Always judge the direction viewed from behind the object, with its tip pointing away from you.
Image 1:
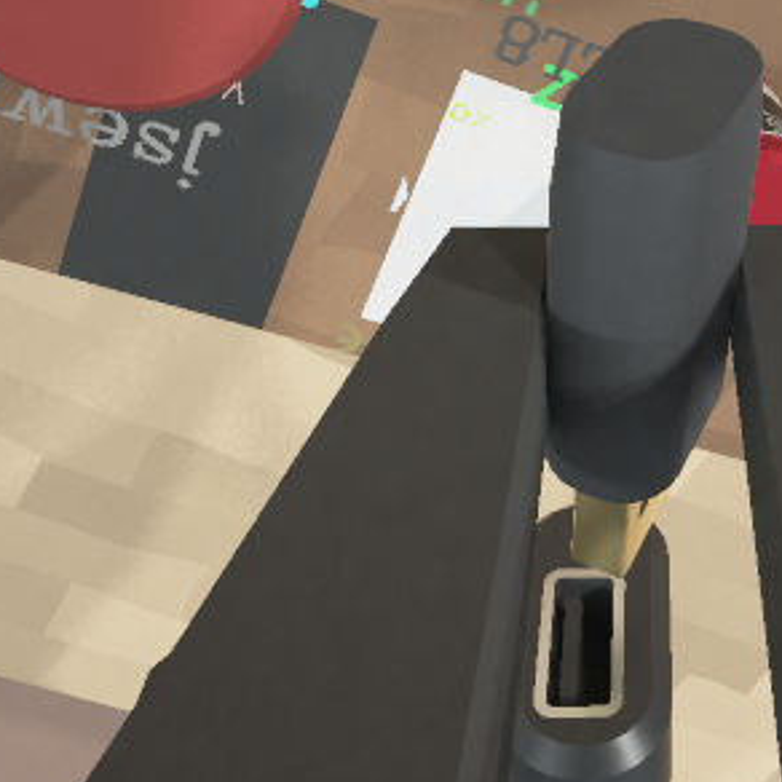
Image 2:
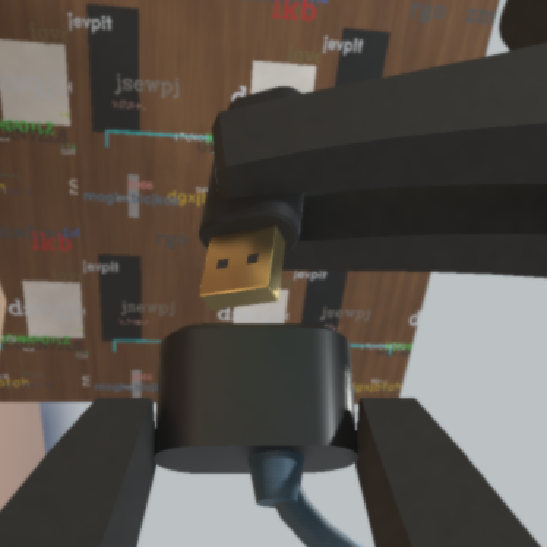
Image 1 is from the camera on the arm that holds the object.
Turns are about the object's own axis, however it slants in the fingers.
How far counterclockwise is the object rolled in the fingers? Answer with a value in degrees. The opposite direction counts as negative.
-24

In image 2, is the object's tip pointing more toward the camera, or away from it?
Toward
